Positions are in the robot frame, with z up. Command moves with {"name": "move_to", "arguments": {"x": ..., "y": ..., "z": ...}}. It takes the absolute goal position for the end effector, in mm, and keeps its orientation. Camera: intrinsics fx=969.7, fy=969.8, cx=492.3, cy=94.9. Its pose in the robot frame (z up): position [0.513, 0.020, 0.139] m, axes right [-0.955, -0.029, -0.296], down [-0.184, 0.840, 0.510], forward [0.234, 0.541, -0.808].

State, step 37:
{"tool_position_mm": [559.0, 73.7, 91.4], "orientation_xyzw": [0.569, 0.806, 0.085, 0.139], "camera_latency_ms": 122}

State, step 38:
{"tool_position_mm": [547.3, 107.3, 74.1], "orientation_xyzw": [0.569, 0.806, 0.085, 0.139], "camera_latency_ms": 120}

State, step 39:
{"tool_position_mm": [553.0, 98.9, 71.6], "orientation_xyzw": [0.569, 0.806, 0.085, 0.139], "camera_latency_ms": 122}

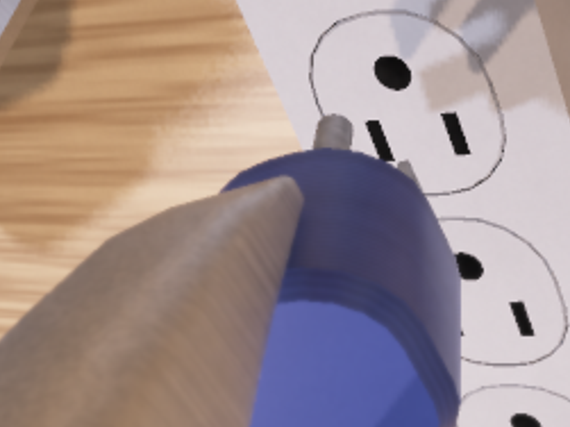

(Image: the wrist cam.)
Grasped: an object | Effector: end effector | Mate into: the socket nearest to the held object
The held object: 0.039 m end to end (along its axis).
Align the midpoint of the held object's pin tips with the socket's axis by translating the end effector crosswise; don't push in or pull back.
{"name": "move_to", "arguments": {"x": 551.2, "y": 99.1, "z": 71.6}}

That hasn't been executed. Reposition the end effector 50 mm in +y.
{"name": "move_to", "arguments": {"x": 553.0, "y": 148.9, "z": 71.6}}

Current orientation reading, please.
[0.569, 0.806, 0.085, 0.139]
